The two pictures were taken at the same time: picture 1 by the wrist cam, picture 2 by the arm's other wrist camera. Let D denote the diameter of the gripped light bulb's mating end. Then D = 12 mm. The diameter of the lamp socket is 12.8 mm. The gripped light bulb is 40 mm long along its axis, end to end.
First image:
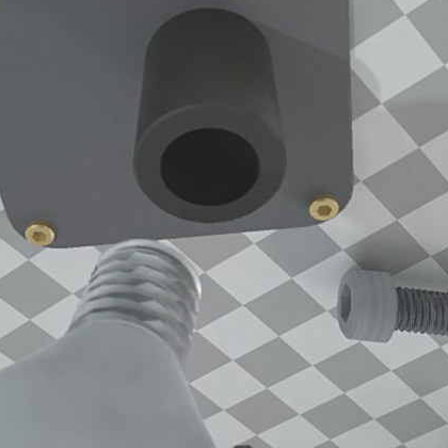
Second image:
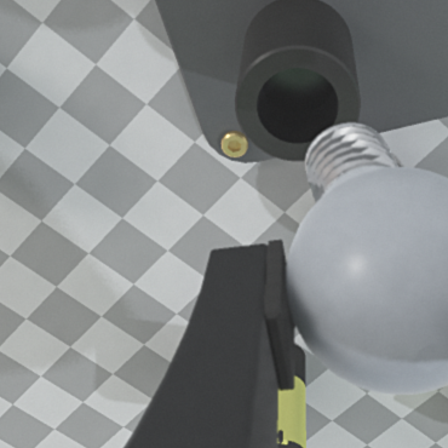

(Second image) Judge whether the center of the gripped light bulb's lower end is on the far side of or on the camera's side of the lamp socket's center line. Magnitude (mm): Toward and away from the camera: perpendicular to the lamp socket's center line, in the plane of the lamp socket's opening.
0 mm
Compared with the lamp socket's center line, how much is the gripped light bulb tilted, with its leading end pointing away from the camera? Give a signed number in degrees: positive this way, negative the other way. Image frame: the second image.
-4
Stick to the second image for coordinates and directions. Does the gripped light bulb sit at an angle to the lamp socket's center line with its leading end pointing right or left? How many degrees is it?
left, 10 deg
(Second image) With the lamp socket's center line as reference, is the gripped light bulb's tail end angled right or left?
right
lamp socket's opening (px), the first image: (209, 168)
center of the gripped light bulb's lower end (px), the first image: (148, 280)
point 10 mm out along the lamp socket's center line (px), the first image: (210, 223)
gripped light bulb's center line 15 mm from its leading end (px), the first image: (109, 397)
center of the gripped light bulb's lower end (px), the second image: (345, 158)
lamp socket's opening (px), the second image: (297, 106)
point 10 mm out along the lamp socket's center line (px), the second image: (297, 134)
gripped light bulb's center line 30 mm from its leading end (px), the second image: (405, 297)
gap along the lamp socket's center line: 19 mm
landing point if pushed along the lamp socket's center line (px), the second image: (340, 103)
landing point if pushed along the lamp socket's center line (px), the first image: (157, 166)
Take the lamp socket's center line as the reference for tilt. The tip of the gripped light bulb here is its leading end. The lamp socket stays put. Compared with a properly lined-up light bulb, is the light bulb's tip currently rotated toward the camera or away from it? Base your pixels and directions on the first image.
The tip is rotated 4° away from the camera.
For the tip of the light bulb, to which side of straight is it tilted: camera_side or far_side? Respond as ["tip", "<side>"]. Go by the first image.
["tip", "far_side"]
